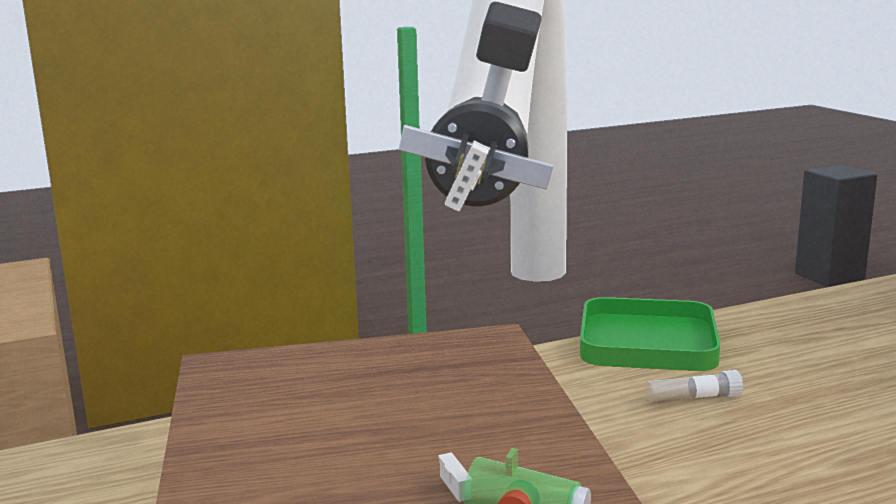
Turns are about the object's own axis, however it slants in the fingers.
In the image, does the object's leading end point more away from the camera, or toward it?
Toward
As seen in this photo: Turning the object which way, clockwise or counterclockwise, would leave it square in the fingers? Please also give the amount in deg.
11° counterclockwise
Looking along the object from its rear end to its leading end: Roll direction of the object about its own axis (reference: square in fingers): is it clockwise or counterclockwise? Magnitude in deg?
11° counterclockwise
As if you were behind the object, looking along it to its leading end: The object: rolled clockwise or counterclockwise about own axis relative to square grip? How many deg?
11° counterclockwise
